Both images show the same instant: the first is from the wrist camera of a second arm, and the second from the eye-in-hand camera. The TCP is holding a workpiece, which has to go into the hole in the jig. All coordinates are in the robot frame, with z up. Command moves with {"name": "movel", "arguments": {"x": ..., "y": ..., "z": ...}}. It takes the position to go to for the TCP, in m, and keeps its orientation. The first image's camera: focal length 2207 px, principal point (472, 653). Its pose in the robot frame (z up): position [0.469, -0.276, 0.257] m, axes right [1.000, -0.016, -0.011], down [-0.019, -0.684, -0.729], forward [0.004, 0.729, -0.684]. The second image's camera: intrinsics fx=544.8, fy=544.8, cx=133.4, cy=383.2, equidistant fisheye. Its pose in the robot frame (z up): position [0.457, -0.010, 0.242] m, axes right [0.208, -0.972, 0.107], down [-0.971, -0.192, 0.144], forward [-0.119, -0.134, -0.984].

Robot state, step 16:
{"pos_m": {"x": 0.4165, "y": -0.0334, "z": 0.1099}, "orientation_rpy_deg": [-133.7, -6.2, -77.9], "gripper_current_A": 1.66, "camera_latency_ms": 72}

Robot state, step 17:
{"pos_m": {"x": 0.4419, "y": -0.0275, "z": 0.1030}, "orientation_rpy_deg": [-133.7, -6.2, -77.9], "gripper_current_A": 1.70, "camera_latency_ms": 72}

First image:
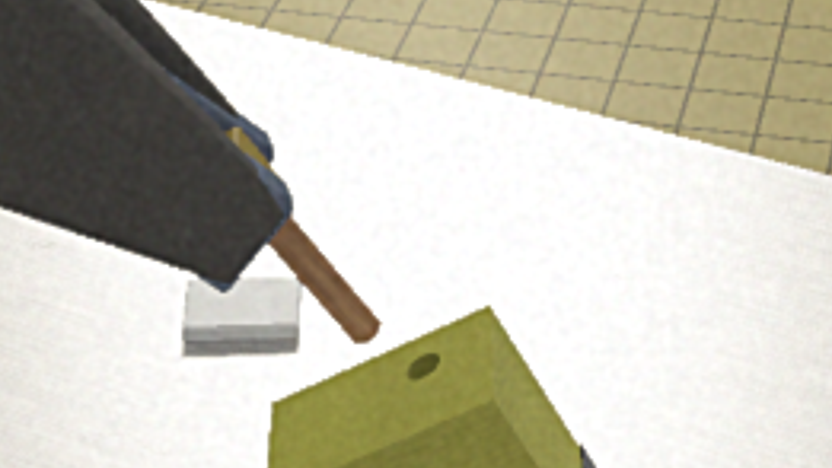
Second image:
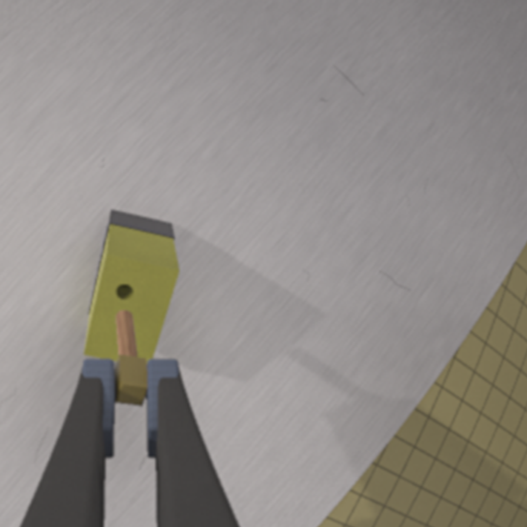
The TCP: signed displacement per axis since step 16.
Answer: {"x": 0.0254, "y": 0.0059, "z": -0.0069}
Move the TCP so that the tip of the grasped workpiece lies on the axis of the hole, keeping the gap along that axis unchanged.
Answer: {"name": "movel", "arguments": {"x": 0.4451, "y": -0.0266, "z": 0.1047}}
